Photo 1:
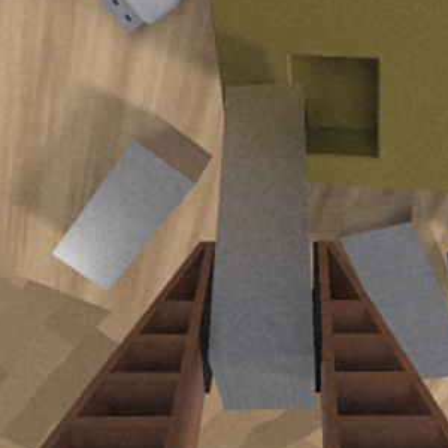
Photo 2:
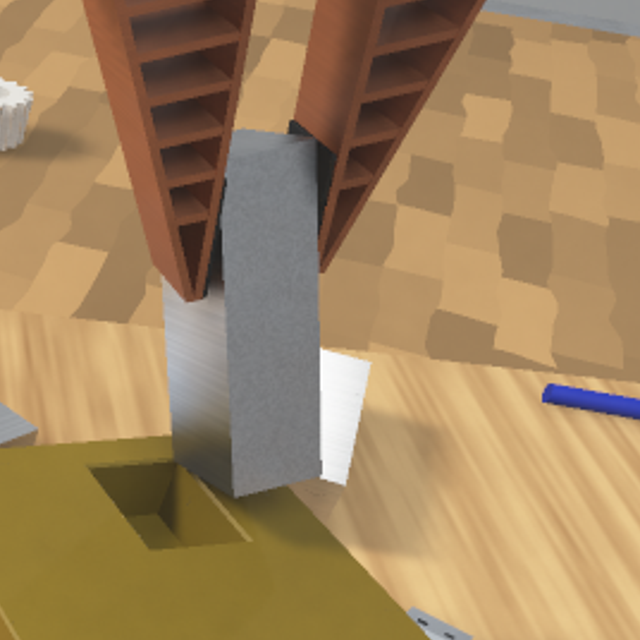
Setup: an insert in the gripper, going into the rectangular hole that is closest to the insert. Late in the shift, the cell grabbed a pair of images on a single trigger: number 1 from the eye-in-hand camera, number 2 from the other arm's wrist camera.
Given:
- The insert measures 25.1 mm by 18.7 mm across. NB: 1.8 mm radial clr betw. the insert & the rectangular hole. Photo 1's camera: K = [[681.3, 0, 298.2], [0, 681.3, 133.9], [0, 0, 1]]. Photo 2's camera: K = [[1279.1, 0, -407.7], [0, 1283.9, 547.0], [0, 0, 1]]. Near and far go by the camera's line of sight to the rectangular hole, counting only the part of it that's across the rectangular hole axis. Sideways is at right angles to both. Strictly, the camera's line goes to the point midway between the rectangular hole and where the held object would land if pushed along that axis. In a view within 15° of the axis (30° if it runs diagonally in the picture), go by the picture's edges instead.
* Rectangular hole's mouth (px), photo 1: (334, 108)
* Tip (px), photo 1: (268, 119)
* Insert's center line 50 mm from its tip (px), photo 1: (266, 296)
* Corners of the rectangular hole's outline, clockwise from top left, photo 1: (289, 56), (377, 59), (377, 158), (296, 153)
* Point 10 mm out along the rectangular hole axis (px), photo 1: (327, 127)
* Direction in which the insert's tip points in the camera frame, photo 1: [-0.02, -0.75, 0.67]
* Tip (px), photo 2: (244, 467)
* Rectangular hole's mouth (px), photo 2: (166, 501)
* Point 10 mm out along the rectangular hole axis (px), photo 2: (181, 464)
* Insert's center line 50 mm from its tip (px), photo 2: (234, 238)
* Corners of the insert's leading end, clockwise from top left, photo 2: (173, 460), (254, 440), (322, 475), (233, 498)
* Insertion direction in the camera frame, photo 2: [-0.03, 0.76, 0.65]
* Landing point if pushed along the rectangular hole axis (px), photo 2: (232, 494)
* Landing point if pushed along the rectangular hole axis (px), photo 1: (275, 107)

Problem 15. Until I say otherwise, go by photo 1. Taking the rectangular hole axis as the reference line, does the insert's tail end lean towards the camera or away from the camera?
Away

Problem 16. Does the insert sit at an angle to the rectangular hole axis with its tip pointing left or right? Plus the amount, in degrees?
Left, 19°

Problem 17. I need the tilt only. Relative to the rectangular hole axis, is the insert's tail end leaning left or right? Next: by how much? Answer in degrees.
Right, 19°

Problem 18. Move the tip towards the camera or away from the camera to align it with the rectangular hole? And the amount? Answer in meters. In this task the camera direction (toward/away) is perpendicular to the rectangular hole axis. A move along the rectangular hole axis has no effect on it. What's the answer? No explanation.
Towards, 0.0069 m

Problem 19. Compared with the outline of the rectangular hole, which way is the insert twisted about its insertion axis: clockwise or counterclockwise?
It's twisted clockwise.

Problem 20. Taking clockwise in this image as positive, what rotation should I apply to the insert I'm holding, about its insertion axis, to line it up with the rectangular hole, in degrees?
-3°
